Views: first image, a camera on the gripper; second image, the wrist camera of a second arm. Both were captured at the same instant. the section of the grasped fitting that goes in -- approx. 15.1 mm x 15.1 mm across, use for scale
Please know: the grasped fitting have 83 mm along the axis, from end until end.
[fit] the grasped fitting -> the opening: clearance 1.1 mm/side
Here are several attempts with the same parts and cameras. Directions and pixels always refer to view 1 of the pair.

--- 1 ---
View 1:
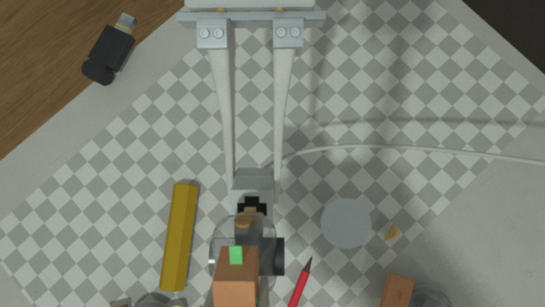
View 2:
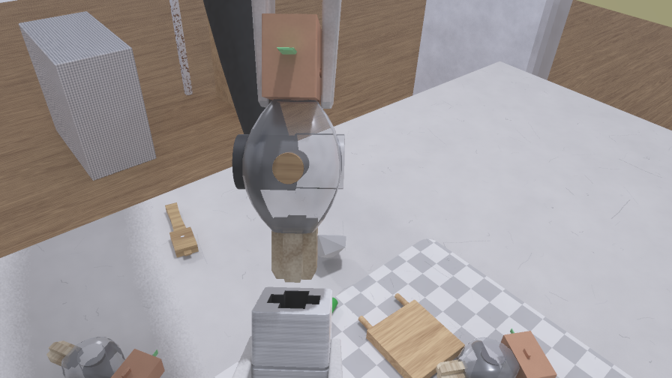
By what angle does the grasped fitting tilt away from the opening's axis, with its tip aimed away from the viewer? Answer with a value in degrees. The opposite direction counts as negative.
0
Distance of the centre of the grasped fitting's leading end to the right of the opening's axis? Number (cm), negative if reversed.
0.00
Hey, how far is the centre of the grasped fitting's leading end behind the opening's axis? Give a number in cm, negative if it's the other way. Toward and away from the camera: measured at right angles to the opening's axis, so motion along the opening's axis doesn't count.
0.00
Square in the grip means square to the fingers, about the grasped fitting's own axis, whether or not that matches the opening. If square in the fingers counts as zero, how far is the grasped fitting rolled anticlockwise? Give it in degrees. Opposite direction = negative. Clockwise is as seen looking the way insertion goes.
0

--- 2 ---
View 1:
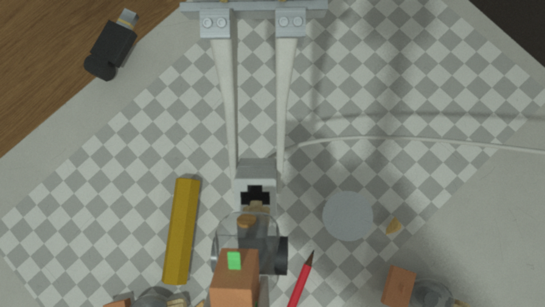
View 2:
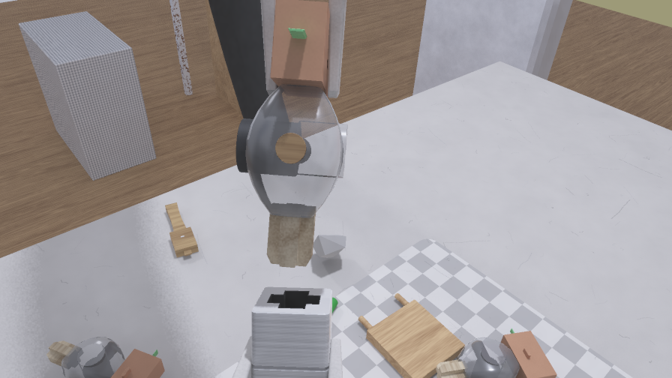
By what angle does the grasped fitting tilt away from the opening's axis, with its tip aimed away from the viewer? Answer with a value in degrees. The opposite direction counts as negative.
-5
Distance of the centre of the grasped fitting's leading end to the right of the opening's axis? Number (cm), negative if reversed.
0.21
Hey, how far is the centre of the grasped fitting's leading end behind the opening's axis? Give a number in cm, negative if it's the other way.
0.07
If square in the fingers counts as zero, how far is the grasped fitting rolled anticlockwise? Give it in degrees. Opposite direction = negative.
0

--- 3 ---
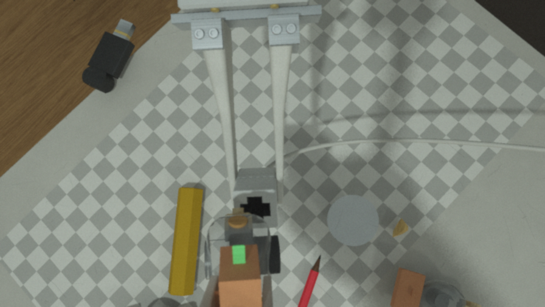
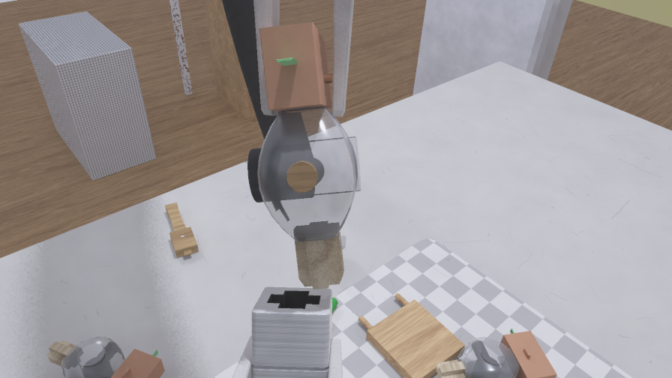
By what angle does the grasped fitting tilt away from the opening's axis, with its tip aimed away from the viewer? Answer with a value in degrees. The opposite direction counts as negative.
2
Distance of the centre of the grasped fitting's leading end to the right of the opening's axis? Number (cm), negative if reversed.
-0.92
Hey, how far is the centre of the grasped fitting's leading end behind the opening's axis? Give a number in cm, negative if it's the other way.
0.31
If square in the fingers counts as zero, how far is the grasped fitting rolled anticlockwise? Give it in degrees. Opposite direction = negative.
0
